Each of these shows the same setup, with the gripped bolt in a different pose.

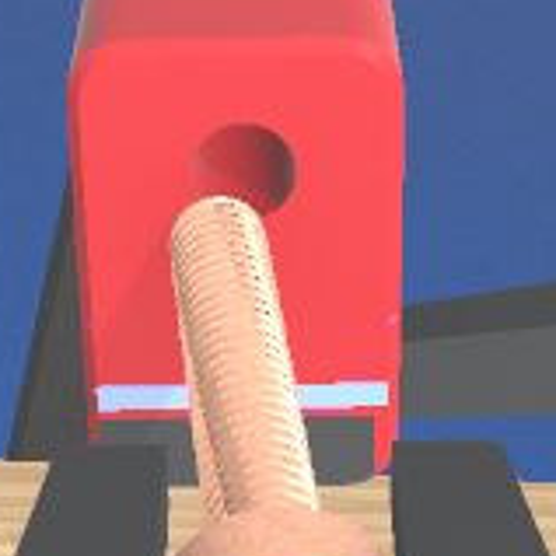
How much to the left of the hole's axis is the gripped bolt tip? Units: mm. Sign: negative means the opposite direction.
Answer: 1.5

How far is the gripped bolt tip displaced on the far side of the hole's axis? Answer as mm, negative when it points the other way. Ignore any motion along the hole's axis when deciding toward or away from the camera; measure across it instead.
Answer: 4.0

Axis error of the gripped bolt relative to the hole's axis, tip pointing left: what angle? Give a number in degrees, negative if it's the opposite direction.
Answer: 5

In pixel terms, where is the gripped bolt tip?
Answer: [217, 237]

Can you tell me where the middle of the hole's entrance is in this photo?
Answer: [243, 172]

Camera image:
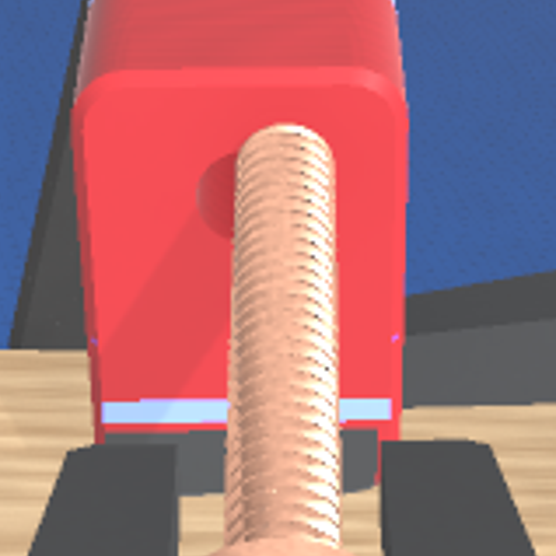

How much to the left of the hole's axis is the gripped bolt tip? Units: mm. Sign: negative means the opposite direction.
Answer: -2.2

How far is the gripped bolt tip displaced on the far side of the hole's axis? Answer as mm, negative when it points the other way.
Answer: -2.7

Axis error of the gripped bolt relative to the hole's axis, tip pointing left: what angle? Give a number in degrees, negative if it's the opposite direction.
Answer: -1

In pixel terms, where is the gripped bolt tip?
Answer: [285, 161]

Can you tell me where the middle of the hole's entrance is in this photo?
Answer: [248, 197]

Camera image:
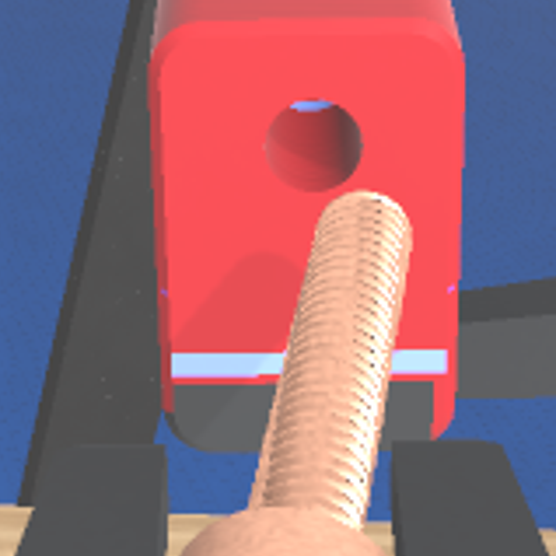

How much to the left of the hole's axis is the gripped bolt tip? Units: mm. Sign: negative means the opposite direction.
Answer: -2.8

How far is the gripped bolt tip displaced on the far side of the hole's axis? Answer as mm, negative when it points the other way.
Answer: 2.0

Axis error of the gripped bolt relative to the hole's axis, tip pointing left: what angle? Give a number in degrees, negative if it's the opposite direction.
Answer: -8

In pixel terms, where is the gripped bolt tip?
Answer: [364, 231]

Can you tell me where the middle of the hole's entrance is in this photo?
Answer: [313, 146]

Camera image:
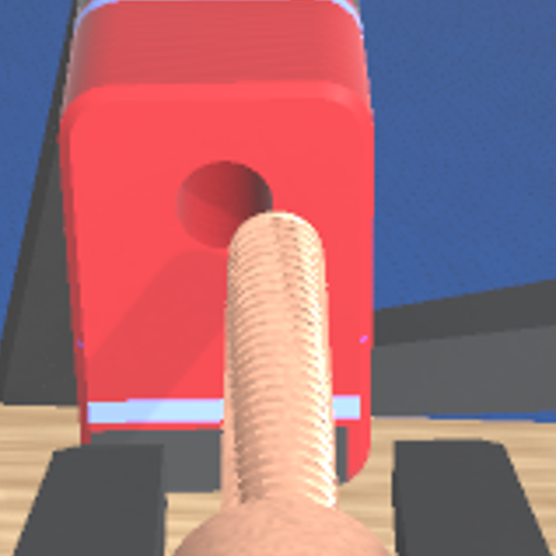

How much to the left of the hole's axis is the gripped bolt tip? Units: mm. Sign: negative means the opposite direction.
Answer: -3.2

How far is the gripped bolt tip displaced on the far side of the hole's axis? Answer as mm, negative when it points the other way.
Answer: -1.0

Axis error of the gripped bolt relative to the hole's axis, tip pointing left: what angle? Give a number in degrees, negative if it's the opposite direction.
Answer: 0

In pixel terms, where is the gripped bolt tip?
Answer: [275, 252]

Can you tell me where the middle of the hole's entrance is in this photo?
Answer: [224, 205]

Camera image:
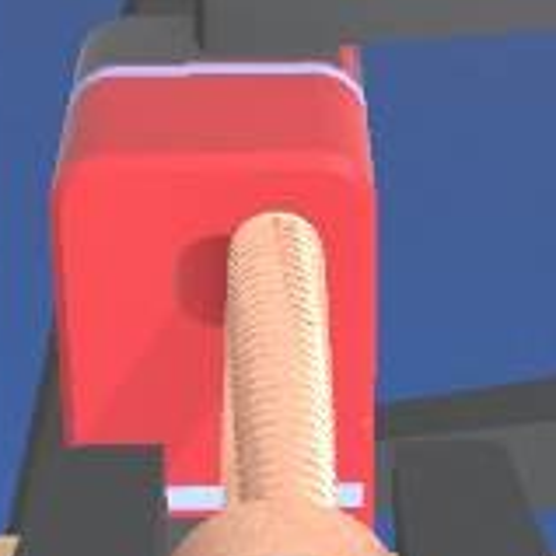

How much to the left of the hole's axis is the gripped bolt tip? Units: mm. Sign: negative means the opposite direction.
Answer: -3.4

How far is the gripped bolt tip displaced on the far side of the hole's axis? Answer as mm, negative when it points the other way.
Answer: -2.4

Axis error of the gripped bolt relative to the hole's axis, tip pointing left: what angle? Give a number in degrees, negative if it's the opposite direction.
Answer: 0

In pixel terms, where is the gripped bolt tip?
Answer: [275, 252]

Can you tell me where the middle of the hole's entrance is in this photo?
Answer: [221, 281]

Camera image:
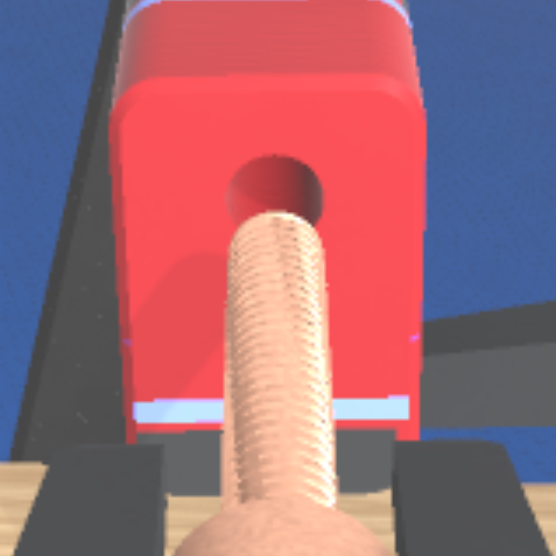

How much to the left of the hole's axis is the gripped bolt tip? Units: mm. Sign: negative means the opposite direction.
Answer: 0.0

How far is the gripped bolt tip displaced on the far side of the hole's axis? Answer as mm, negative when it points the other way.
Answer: 0.0

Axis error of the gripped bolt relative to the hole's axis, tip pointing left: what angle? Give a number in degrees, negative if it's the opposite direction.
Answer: 0

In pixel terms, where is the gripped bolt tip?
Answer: [275, 252]

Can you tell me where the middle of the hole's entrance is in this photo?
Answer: [275, 200]

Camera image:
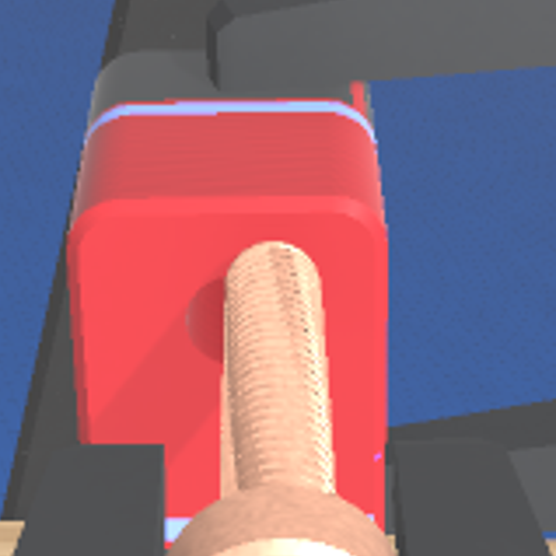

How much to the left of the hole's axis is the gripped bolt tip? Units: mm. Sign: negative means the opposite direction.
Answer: -2.3

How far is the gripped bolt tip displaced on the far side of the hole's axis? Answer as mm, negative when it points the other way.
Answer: -3.7

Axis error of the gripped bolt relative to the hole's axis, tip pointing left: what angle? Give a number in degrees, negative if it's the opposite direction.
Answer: 0

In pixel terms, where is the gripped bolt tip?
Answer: [272, 283]

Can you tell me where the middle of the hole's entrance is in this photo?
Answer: [235, 320]

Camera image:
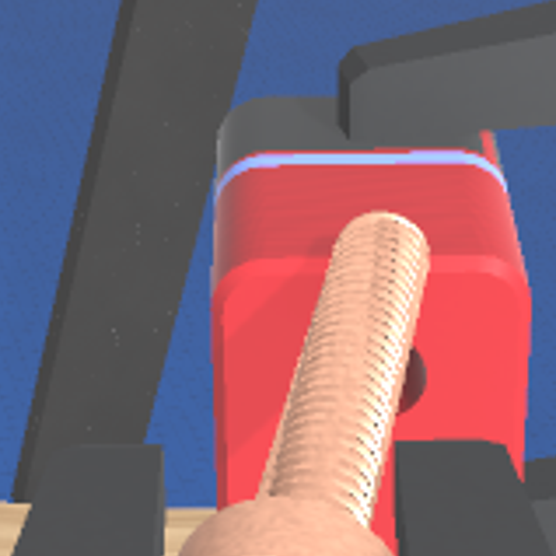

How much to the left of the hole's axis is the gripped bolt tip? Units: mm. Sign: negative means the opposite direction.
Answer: -1.1

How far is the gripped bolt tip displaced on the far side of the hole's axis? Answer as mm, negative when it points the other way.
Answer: -9.1

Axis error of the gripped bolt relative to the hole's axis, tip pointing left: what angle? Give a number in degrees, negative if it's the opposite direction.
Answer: -9

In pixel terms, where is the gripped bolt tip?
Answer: [382, 253]

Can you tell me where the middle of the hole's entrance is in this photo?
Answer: [377, 377]
